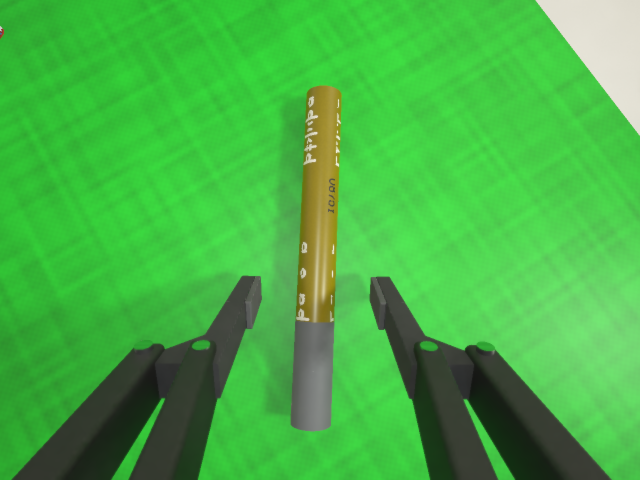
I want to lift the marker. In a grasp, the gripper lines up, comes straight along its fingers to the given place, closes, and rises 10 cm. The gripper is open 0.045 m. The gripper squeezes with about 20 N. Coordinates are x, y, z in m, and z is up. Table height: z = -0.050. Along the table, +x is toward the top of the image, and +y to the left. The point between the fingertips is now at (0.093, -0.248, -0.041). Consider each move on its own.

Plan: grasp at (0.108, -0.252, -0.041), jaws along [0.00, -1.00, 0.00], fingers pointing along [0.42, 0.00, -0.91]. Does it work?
Yes

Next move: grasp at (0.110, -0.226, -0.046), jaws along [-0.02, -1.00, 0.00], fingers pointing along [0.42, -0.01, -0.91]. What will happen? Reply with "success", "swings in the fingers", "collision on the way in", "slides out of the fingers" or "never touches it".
collision on the way in

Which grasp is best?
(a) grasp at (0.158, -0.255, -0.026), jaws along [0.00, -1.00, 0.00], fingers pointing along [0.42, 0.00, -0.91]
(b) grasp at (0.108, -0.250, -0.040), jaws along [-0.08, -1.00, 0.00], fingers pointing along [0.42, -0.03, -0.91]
(b)

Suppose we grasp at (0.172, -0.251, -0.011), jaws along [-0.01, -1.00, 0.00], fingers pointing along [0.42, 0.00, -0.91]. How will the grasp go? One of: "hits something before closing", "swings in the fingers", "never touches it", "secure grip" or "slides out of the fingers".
never touches it

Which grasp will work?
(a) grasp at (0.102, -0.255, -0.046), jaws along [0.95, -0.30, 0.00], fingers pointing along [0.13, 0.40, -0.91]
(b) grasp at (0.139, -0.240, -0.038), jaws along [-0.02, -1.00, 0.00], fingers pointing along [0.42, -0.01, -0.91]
(b)

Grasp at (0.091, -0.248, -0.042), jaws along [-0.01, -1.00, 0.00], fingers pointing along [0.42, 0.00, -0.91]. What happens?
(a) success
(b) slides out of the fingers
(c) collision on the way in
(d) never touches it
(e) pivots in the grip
a

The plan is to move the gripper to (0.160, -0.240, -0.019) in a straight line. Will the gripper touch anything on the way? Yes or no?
No

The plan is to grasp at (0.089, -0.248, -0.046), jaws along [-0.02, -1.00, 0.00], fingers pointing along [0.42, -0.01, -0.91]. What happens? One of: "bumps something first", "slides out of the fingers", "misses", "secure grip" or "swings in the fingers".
secure grip

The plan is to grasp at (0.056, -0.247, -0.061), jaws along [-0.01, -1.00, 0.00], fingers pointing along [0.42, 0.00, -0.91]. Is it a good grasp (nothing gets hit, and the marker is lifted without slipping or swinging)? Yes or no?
No
